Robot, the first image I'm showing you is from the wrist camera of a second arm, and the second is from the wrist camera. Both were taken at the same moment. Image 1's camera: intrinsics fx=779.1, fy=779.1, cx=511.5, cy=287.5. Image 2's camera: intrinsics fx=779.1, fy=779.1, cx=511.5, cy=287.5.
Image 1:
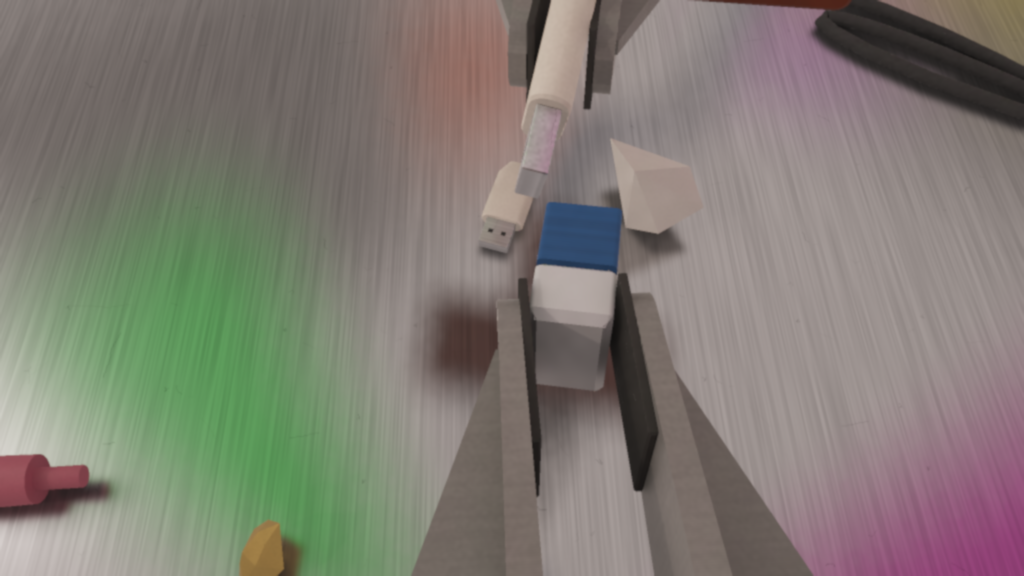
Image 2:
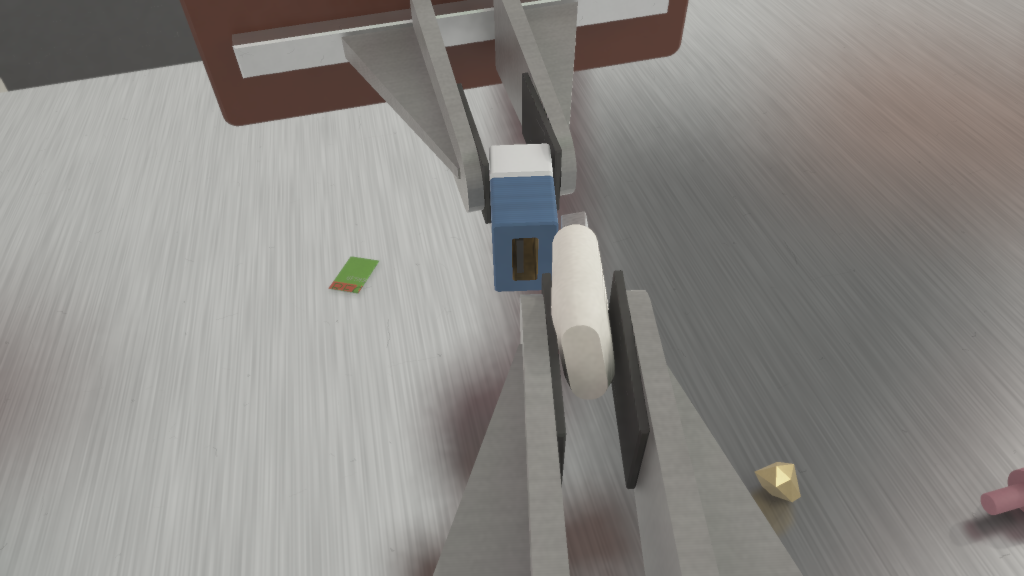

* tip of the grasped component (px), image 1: (530, 184)
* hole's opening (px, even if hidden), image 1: (581, 244)
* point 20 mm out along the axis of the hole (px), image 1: (590, 168)
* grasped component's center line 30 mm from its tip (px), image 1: (565, 31)
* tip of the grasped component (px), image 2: (578, 242)
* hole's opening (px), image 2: (525, 259)
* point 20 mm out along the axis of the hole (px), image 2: (530, 343)
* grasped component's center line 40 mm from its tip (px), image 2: (584, 356)
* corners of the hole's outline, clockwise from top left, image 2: (511, 238), (538, 237), (537, 279), (512, 280)
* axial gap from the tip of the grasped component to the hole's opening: 4.3 mm
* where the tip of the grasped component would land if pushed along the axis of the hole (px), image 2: (576, 225)
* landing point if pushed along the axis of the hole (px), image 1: (526, 201)

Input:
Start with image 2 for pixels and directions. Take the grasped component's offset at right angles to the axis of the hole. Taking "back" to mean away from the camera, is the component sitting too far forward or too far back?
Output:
too far forward

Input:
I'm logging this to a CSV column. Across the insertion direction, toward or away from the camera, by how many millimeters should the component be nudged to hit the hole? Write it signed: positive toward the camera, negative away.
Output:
-8.2

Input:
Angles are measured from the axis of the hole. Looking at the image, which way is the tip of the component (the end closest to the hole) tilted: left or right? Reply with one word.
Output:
right

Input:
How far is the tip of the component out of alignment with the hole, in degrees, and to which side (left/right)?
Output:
3 degrees, right

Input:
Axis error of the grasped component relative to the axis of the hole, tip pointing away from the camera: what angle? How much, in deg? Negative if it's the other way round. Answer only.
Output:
25

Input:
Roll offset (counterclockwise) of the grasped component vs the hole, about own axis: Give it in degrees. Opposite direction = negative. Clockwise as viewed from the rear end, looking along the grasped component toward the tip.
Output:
11

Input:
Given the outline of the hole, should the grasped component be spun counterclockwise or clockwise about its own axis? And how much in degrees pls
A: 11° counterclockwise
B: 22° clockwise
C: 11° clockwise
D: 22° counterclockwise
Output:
C

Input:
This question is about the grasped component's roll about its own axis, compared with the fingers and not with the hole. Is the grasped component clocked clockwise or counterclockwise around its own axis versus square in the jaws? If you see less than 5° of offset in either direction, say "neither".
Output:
counterclockwise
